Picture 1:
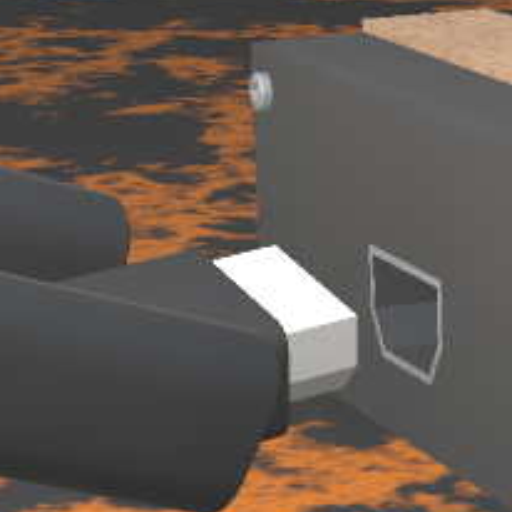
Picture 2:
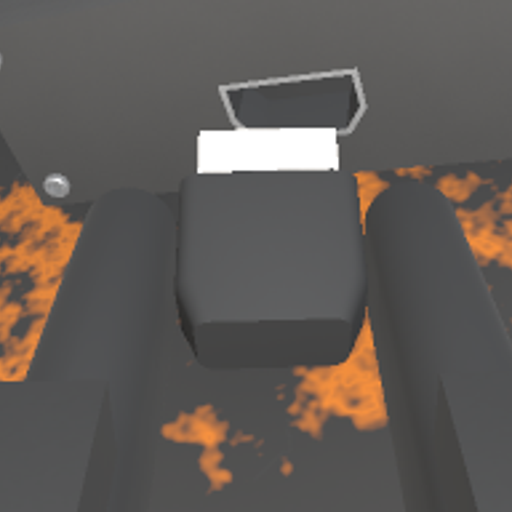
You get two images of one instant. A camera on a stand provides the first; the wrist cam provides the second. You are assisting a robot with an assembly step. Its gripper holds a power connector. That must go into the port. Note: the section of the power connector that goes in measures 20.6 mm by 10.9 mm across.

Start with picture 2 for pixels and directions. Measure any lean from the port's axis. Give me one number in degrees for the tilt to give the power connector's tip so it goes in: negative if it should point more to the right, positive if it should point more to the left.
-8°

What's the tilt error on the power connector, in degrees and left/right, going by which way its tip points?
8° left

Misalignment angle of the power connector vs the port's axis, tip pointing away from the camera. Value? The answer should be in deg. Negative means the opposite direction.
-3

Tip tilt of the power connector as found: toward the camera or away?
As found, the tip is tilted 3° toward the camera.

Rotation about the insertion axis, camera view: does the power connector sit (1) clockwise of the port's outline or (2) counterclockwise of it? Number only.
1

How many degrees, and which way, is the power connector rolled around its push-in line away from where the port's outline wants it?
14° clockwise.

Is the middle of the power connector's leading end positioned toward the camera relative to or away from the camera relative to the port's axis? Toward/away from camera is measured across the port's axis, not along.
away

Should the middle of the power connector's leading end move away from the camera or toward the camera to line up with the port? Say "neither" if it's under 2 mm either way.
neither

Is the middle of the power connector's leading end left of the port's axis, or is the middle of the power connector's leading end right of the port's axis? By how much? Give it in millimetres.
left, 3 mm

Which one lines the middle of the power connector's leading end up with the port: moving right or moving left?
right
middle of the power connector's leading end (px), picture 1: [317, 320]
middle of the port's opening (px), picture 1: [405, 316]
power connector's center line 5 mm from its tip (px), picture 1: [280, 330]
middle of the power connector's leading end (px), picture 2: [268, 152]
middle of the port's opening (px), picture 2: [296, 108]
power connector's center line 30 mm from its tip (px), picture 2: [272, 311]
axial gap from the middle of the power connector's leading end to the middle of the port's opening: 10 mm
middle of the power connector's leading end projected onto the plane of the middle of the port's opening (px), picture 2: [275, 111]
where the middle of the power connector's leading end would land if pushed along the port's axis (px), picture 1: [394, 311]

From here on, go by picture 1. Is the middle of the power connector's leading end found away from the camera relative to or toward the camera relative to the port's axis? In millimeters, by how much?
away, 3 mm

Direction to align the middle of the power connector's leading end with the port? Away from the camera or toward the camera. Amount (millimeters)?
toward, 3 mm

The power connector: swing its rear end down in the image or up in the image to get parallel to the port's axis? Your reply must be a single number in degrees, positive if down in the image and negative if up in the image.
-7

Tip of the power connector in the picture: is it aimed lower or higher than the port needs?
higher
